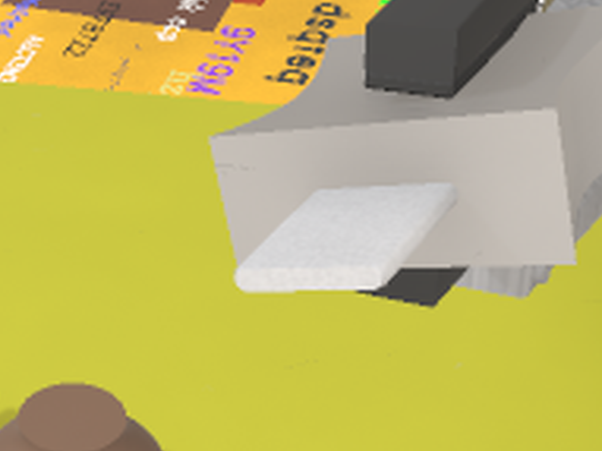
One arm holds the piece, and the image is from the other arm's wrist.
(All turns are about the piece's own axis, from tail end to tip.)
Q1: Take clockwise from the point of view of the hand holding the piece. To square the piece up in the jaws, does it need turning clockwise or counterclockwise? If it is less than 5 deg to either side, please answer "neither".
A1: counterclockwise
